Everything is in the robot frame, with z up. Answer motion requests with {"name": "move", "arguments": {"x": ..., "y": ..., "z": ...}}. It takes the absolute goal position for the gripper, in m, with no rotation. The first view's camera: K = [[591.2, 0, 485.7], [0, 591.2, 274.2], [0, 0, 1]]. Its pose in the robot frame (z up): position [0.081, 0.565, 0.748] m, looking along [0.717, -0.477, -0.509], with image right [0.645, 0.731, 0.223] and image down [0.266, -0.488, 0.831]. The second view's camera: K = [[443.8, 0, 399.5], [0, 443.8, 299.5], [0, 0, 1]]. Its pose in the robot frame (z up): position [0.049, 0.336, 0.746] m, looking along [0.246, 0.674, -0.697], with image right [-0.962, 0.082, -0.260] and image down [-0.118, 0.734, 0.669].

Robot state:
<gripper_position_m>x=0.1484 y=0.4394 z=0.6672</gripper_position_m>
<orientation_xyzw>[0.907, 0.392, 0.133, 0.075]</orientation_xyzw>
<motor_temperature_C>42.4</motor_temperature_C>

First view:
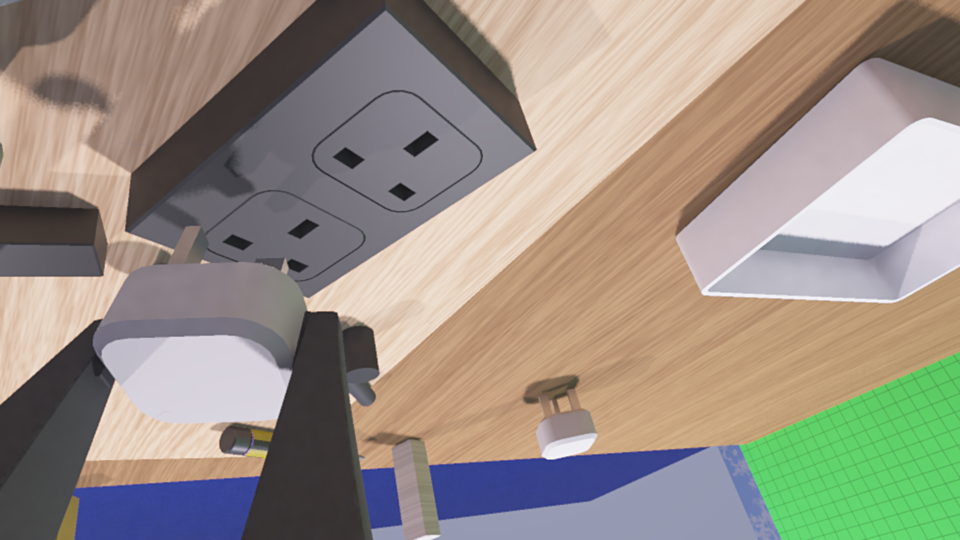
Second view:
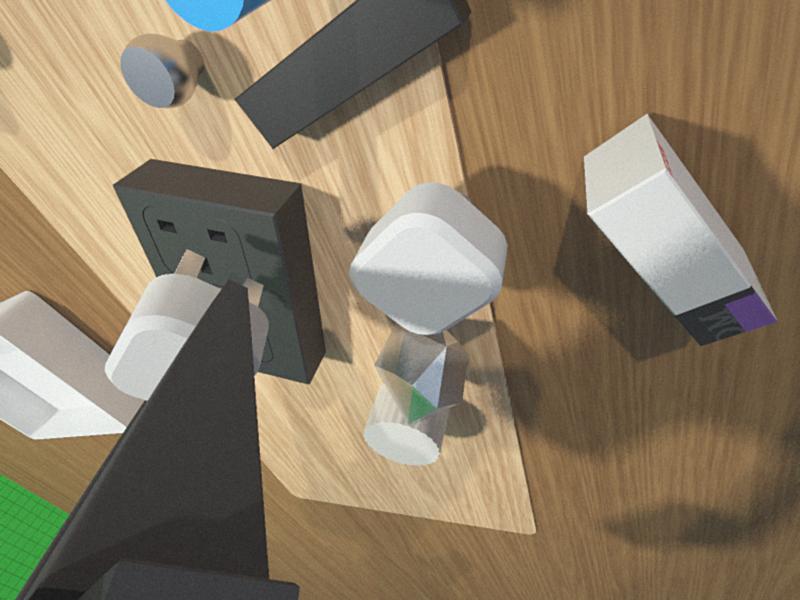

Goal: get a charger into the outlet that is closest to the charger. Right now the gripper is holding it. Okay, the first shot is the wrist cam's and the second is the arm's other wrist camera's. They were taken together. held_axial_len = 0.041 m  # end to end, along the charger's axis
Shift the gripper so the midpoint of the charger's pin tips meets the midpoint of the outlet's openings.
{"name": "move", "arguments": {"x": 0.1644, "y": 0.4365, "z": 0.6514}}
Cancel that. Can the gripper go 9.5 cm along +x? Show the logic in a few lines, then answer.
Now at x=0.1484 y=0.4394 z=0.6672
Move by x=0.0950 y=0.0000 z=0.0000
x: 0.1484 + 0.0950 = 0.2434
y: 0.4394 + 0.0000 = 0.4394
z: 0.6672 + 0.0000 = 0.6672
So: {"name": "move", "arguments": {"x": 0.2434, "y": 0.4394, "z": 0.6672}}
